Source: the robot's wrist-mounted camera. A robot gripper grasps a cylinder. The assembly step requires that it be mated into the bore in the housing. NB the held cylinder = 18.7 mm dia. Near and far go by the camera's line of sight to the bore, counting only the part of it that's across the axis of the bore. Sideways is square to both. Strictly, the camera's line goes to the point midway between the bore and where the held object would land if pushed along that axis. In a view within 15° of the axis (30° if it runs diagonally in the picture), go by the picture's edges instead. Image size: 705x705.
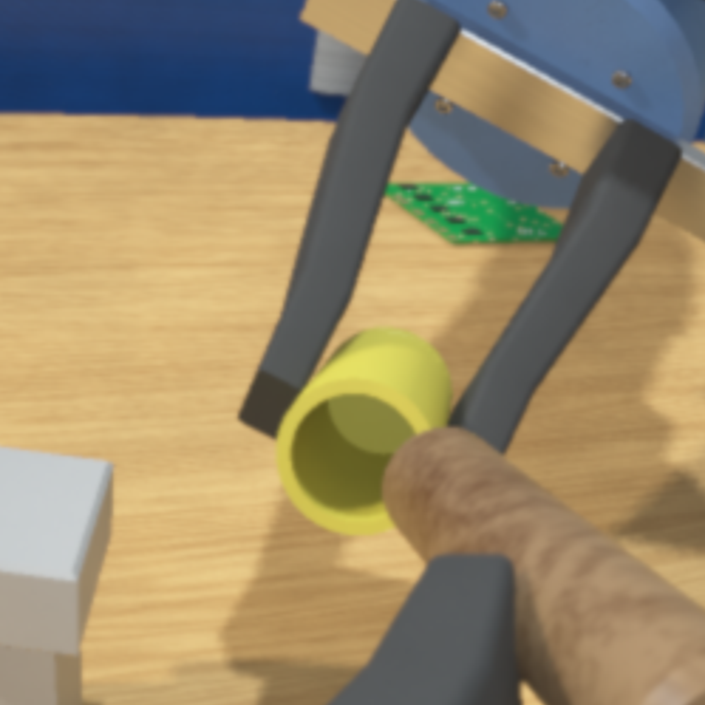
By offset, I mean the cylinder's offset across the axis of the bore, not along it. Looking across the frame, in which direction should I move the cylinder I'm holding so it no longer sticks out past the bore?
To the left.

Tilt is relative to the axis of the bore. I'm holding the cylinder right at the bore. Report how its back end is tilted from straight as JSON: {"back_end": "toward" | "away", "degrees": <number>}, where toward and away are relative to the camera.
{"back_end": "toward", "degrees": 8}

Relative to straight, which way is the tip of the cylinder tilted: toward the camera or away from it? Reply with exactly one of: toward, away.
away

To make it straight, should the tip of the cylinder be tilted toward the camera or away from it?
The tip should be tilted 8° toward the camera.

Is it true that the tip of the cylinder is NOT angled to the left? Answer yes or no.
no

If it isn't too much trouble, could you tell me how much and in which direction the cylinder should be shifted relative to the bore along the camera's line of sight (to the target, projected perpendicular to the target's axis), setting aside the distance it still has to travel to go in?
8.3 mm away from the camera

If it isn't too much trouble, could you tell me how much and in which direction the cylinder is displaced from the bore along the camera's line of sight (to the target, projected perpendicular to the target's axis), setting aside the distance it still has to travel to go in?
8.3 mm toward the camera

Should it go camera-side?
No.
